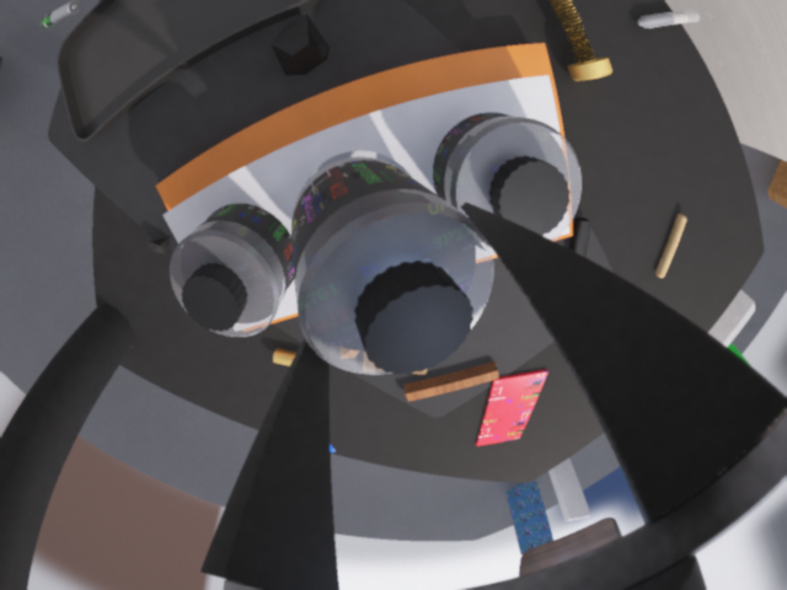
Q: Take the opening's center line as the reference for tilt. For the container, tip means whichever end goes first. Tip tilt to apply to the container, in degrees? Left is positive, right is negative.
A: -15.5°
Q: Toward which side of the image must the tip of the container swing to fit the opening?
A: Right
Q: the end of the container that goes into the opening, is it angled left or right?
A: left
